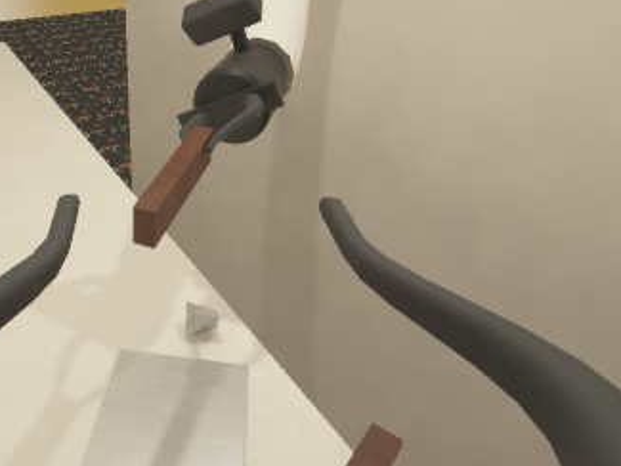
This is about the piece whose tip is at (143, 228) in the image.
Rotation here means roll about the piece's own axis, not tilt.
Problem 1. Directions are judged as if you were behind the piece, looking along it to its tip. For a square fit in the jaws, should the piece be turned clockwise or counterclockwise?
Clockwise
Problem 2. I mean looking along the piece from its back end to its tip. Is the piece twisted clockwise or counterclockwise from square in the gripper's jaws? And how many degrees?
Counterclockwise, 30.6°
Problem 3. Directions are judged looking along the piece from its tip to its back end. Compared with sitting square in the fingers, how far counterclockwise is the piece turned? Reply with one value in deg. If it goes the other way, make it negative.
-30.6
